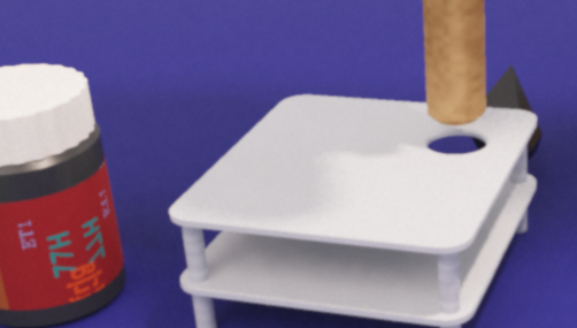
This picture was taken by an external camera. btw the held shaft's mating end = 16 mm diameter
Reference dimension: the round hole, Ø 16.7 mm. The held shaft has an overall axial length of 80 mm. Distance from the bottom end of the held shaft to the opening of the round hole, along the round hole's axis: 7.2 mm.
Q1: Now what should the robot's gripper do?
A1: It's lined up and straight, so push it straight in.
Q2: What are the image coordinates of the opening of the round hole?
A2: (456, 141)
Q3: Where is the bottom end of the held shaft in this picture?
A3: (456, 117)
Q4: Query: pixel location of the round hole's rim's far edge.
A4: (456, 129)
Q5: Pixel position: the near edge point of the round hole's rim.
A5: (457, 154)
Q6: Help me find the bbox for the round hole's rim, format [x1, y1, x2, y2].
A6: [426, 129, 487, 154]
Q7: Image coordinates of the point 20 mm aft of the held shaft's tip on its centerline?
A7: (454, 46)
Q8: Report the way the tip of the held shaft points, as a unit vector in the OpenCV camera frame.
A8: [0.06, 0.87, 0.49]
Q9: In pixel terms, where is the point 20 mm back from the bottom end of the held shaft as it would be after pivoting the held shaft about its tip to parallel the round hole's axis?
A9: (454, 46)
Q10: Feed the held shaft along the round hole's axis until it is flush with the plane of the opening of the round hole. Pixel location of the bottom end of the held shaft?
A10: (457, 141)
